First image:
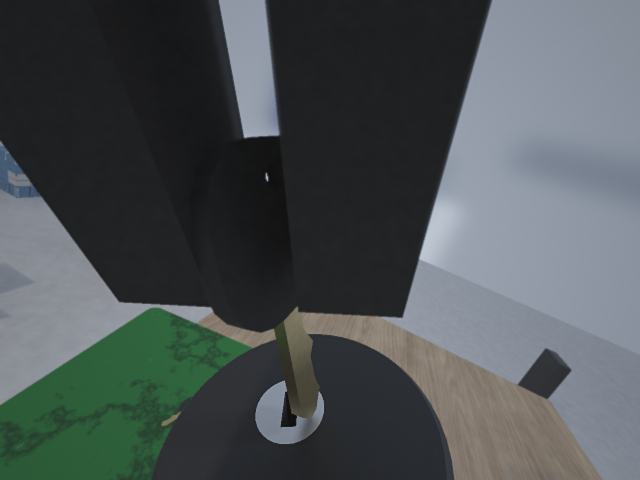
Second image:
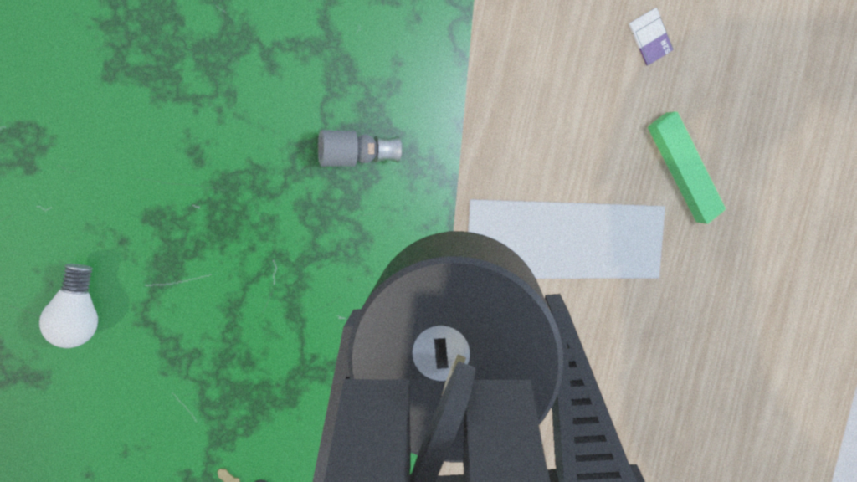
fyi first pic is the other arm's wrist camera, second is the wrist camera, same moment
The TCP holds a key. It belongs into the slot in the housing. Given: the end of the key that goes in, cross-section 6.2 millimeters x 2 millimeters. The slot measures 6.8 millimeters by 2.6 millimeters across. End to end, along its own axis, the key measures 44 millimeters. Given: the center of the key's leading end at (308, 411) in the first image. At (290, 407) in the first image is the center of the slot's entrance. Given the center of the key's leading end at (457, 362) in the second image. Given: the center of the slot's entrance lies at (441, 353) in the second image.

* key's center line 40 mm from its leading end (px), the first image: (266, 173)
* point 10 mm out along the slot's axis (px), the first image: (285, 364)
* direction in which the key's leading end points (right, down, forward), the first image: [0.11, 0.93, 0.34]
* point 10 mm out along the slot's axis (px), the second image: (439, 369)
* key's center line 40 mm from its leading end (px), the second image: (434, 453)
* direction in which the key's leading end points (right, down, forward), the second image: [0.13, -0.18, 0.97]
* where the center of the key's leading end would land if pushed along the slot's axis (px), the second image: (458, 360)
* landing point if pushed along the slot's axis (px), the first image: (309, 417)

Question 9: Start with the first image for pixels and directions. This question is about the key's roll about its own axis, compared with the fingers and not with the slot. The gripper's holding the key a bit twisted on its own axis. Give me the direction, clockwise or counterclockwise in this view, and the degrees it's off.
Clockwise, 21.7°

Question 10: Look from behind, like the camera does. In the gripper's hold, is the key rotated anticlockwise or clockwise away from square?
It's rotated clockwise by 21.7 degrees.

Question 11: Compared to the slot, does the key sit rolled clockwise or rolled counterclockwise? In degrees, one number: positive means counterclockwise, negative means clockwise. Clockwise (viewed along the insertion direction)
-27.1

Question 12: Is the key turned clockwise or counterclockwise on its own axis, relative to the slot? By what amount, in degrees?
clockwise, 27.1°

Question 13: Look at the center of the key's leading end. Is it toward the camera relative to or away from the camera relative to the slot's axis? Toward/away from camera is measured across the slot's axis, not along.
toward

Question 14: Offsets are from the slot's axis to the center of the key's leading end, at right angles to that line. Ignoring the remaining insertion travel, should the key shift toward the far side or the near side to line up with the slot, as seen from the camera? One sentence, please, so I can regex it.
It should shift toward the far side.

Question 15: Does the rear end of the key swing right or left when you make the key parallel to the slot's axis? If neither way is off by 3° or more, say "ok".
right

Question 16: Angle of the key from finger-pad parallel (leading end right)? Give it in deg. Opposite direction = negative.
6.8

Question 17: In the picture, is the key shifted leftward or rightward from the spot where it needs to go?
It's shifted rightward.
